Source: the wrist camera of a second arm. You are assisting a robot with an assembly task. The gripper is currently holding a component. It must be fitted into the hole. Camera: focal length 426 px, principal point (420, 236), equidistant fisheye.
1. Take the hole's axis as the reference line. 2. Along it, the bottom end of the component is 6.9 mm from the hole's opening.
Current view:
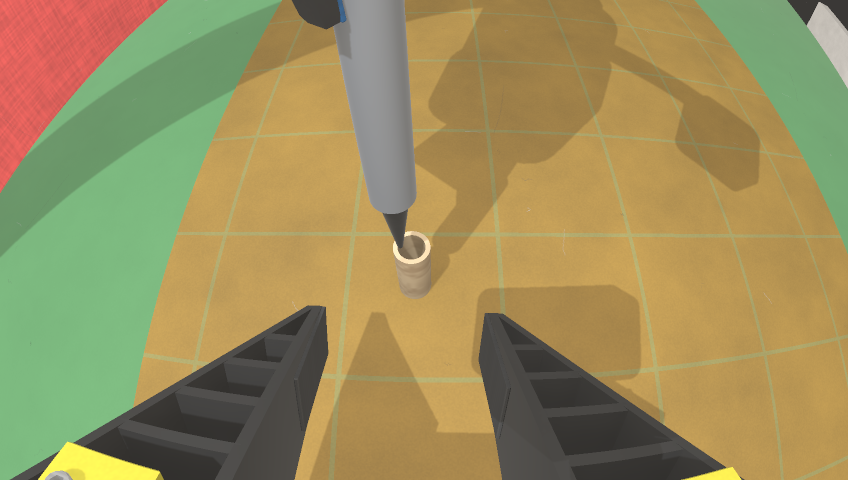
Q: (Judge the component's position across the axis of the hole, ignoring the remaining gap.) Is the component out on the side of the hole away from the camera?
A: No

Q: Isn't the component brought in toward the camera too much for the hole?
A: Yes
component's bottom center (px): (400, 245)
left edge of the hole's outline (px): (397, 248)
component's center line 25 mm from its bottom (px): (393, 196)
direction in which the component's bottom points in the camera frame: [0.03, 0.51, 0.86]
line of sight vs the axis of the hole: 29.6°
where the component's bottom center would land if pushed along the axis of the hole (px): (401, 256)
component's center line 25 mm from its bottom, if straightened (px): (393, 196)
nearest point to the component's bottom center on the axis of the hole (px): (410, 235)
